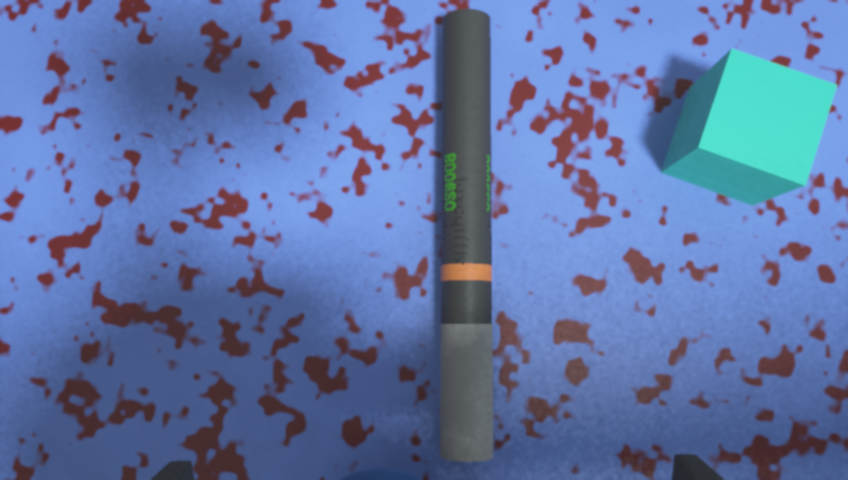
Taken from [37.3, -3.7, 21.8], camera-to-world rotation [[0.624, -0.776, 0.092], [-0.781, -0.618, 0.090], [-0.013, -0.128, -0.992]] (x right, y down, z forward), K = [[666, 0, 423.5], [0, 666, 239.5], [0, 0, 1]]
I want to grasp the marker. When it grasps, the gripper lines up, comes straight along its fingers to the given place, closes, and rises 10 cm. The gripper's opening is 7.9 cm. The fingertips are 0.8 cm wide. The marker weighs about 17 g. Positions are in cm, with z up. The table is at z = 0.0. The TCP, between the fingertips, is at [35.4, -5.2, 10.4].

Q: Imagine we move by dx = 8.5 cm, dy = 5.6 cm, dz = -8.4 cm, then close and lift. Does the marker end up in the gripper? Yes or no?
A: No
